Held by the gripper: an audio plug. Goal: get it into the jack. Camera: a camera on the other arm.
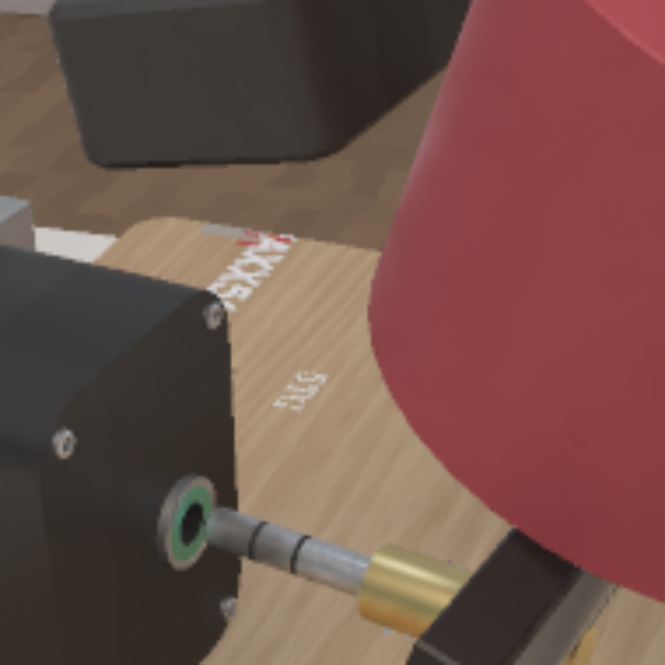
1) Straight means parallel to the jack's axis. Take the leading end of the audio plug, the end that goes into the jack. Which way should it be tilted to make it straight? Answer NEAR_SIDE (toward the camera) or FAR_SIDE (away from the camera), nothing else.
NEAR_SIDE

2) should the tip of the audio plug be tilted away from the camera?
no

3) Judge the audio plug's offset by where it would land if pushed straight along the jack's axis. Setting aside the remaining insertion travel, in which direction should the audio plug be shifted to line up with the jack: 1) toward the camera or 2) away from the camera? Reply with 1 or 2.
1

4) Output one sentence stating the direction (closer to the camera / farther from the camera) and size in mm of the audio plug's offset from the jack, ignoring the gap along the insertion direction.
The audio plug is 3.4 mm farther from the camera.

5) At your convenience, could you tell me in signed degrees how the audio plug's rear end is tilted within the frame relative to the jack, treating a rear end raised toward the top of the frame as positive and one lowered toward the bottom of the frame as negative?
-2.2°

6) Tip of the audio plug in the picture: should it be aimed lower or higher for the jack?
lower

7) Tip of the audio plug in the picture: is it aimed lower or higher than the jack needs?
higher
